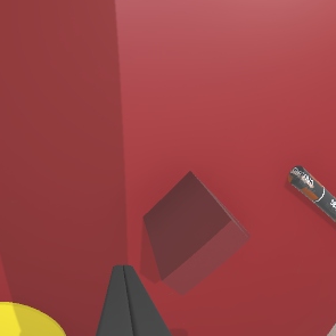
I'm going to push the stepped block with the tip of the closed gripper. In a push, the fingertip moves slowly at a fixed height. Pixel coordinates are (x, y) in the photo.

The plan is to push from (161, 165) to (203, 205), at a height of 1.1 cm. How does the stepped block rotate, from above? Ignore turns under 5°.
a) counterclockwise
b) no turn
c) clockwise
c
